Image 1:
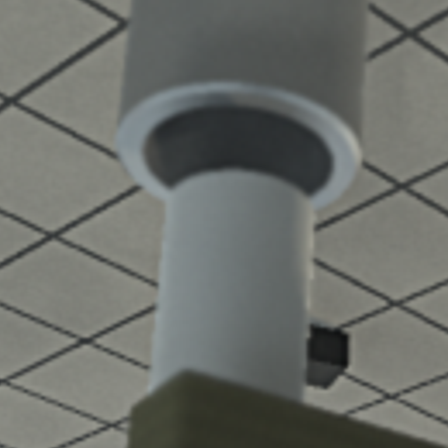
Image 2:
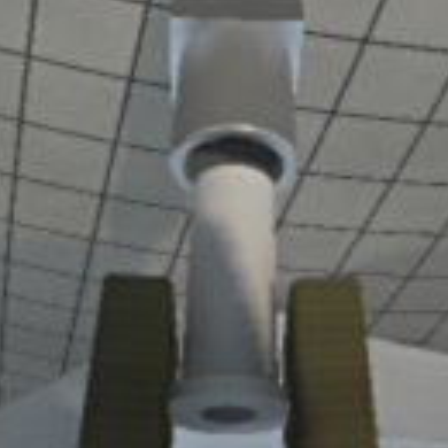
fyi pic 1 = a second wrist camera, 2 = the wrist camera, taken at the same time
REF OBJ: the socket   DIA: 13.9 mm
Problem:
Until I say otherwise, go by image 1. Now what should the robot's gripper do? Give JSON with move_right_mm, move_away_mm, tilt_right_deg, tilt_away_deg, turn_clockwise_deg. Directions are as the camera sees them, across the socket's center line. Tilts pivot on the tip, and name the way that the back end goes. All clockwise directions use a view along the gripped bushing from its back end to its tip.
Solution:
{"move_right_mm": -0.4, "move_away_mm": -0.2, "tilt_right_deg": 0, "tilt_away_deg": 0, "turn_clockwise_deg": 0}
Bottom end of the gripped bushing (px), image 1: (240, 211)
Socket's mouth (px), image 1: (238, 160)
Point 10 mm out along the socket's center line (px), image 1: (228, 282)
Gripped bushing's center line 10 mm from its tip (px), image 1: (231, 336)
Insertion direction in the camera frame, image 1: [0.04, -0.92, 0.38]
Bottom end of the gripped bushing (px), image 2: (233, 189)
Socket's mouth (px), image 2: (233, 168)
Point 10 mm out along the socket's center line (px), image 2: (232, 225)
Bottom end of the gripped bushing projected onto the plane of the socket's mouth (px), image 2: (233, 166)
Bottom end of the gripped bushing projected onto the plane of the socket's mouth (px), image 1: (244, 162)
